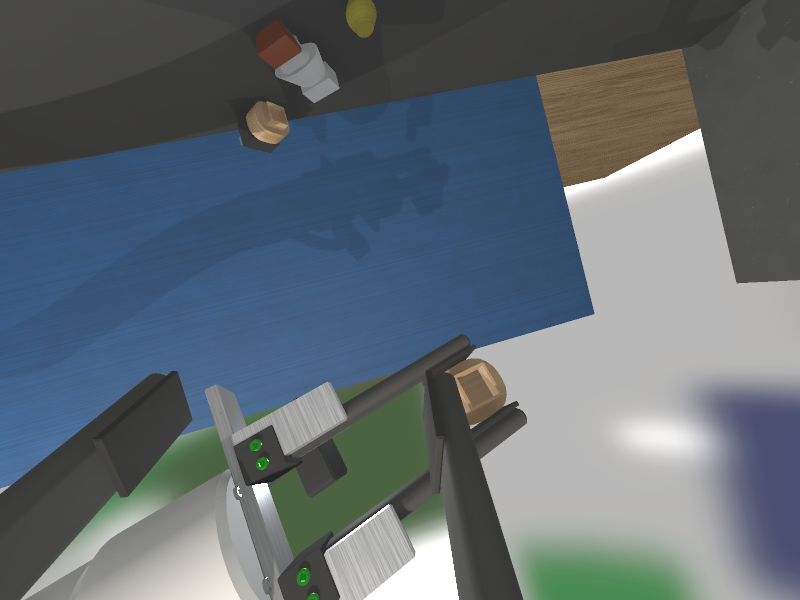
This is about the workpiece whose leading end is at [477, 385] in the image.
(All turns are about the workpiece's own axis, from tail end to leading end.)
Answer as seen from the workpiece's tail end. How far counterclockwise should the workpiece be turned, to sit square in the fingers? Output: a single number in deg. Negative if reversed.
-6
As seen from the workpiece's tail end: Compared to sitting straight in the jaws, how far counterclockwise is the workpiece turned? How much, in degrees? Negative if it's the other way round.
6
